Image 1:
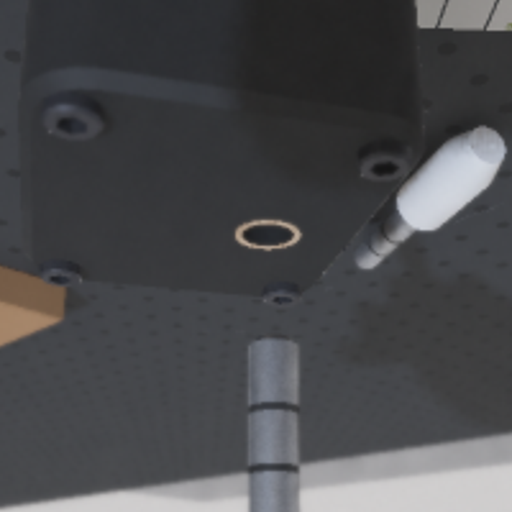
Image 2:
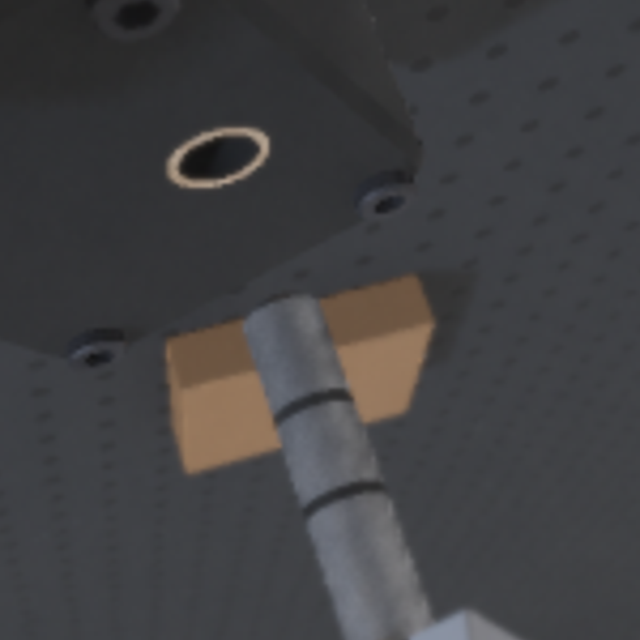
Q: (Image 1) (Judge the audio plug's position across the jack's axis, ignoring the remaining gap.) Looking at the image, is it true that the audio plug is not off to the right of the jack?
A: No

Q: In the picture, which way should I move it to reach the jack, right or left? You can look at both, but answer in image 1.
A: left

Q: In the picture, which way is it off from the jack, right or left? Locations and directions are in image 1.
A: right
